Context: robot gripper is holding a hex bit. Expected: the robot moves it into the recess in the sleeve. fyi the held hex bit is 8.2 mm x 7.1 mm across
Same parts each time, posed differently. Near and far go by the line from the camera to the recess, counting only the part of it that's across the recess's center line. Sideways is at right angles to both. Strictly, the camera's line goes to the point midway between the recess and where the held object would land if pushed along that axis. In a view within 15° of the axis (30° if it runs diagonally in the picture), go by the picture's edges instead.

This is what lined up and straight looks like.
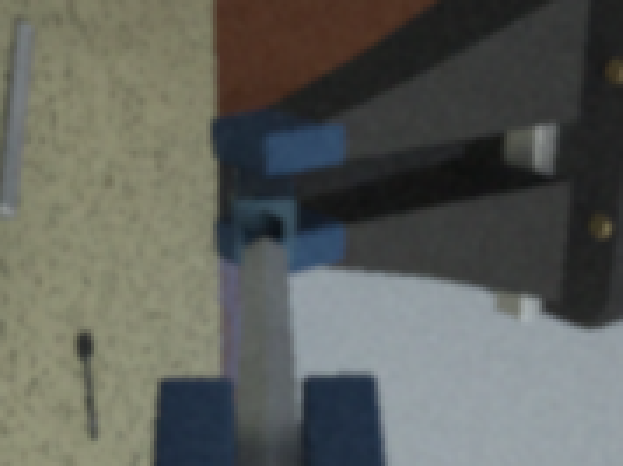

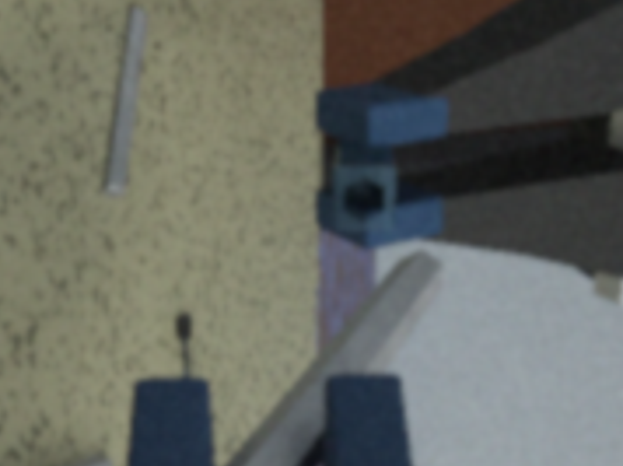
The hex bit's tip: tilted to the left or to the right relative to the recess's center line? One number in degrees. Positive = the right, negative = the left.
16
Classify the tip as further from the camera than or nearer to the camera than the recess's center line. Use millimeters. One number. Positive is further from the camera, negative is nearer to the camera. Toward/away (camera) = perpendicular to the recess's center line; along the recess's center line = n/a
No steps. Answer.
5.4
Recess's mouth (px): [364, 199]
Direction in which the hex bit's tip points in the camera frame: [0.37, -0.37, 0.85]

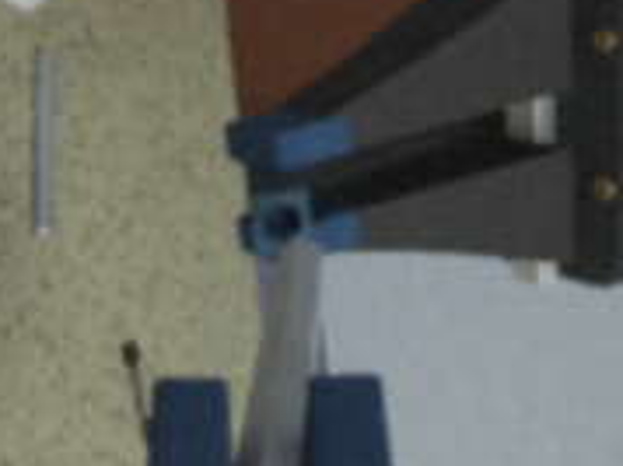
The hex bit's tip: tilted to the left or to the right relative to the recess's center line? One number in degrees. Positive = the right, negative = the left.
5
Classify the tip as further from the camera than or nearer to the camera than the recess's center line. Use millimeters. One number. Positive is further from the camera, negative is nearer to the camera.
-3.1
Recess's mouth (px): [281, 223]
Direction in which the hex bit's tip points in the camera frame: [0.09, -0.41, 0.91]

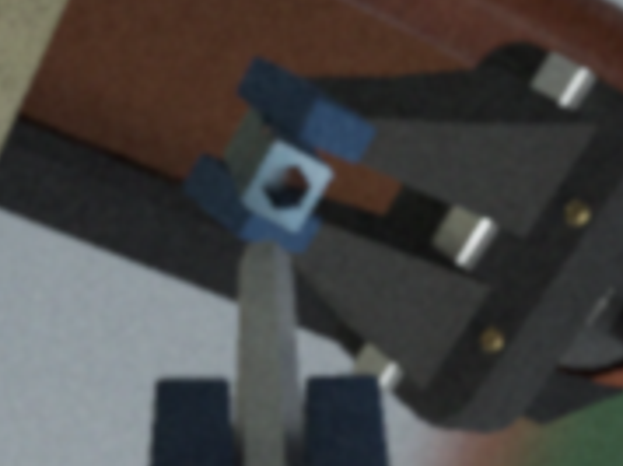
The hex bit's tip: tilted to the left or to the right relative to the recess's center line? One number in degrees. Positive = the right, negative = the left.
7
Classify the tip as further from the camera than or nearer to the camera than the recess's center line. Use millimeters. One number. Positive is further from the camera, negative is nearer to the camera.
7.5
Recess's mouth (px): [286, 187]
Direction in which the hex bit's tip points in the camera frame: [0.00, -0.40, 0.91]

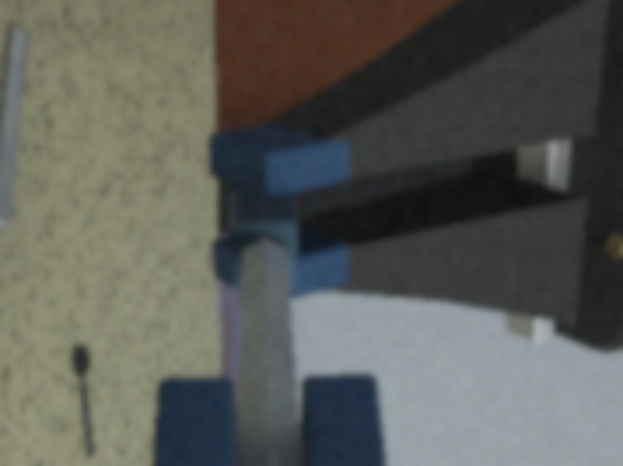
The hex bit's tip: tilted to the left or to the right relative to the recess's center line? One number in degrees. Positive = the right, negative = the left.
0
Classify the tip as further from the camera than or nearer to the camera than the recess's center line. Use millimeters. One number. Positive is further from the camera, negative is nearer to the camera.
-0.1
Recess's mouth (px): [265, 257]
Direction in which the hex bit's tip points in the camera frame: [0.00, -0.40, 0.91]

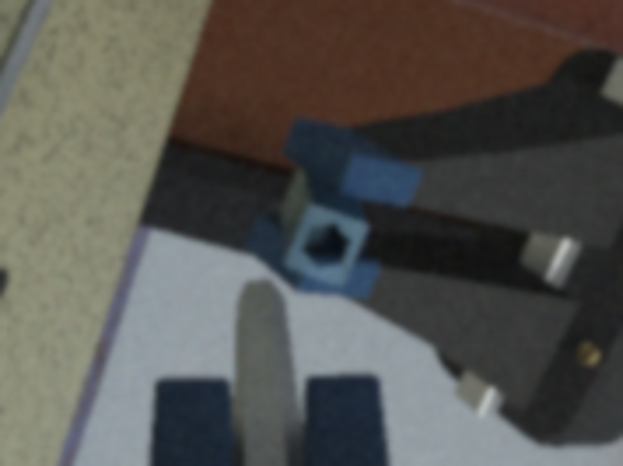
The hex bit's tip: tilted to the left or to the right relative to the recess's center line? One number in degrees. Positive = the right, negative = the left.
-1
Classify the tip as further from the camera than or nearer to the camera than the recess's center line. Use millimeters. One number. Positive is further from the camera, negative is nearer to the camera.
4.8
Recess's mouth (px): [326, 245]
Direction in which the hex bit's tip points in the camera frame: [-0.01, -0.30, 0.95]

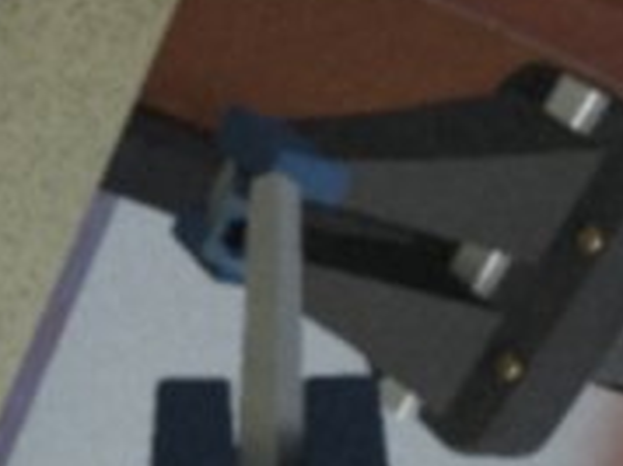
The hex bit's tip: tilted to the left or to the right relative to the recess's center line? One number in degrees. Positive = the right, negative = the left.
1
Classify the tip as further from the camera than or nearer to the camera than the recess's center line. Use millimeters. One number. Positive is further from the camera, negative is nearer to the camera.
-10.6
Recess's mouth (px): [244, 238]
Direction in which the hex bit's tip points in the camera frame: [0.02, -0.57, 0.82]

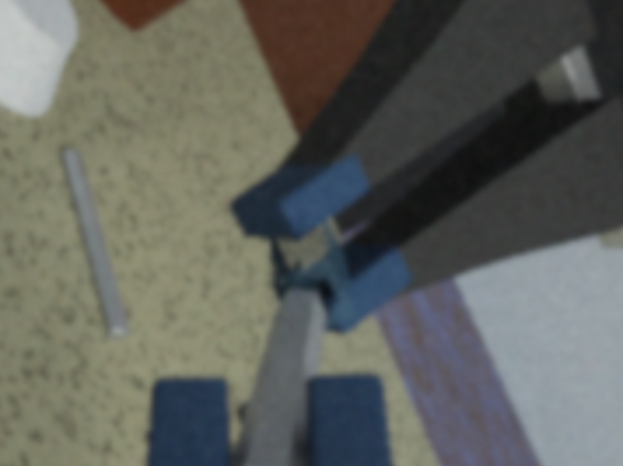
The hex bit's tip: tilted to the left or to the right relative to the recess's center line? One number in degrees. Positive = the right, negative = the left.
4
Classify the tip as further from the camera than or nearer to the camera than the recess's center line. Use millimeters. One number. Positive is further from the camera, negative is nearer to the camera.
0.2
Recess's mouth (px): [313, 298]
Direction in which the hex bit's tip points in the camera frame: [0.09, -0.27, 0.96]
